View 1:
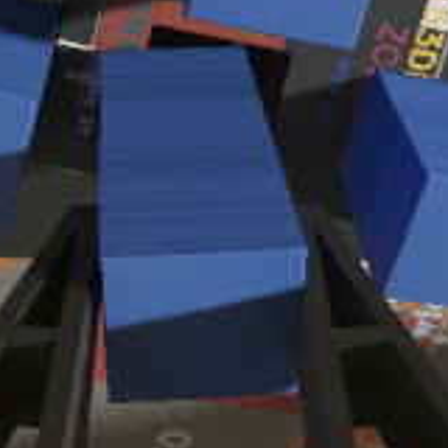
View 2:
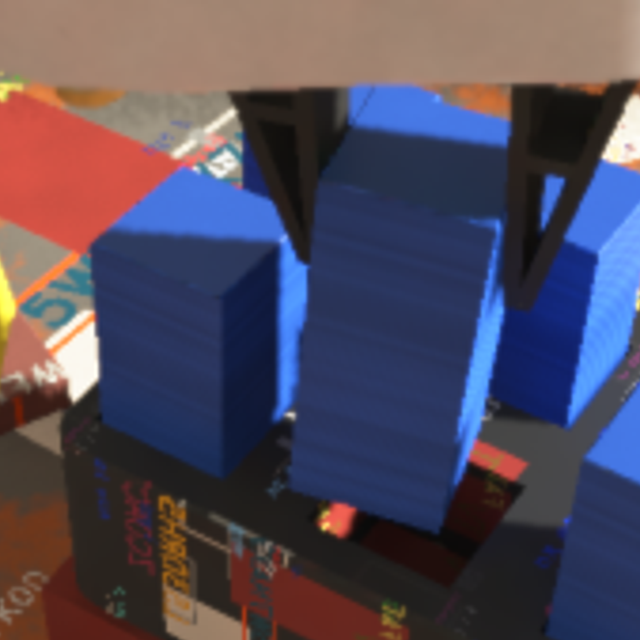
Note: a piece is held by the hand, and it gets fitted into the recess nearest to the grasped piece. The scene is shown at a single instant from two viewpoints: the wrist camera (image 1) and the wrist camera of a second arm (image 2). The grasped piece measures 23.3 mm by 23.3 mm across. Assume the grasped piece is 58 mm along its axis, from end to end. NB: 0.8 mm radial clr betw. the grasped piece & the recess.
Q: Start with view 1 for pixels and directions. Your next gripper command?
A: Tilt the piece's back end 3° left, pivoting on its tip. Roll it 14° clockwise, as seen from its back end. Move the piece 6 mm right and 2 mm to the far side. Then guide it straight in.
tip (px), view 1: (173, 110)
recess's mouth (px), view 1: (206, 101)
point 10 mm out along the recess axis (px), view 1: (209, 128)
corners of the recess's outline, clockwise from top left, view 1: (152, 23), (294, 52), (257, 173), (121, 148)
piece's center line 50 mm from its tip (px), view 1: (197, 291)
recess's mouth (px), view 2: (417, 502)
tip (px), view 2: (386, 458)
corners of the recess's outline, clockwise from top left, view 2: (388, 423), (526, 486), (449, 588), (305, 519)
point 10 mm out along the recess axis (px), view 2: (422, 456)
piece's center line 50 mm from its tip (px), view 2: (425, 201)
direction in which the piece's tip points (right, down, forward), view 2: [-0.14, 0.61, 0.78]
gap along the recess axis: 6 mm
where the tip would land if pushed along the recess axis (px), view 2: (383, 486)
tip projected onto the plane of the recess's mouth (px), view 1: (172, 94)
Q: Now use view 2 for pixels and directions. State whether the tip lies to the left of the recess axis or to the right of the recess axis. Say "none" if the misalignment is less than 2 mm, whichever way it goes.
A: left
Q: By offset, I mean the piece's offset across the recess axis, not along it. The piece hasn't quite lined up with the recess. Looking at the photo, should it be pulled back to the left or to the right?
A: It should be pulled back to the right.
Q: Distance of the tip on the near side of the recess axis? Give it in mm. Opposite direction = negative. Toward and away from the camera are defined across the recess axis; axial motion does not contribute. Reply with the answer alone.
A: -3
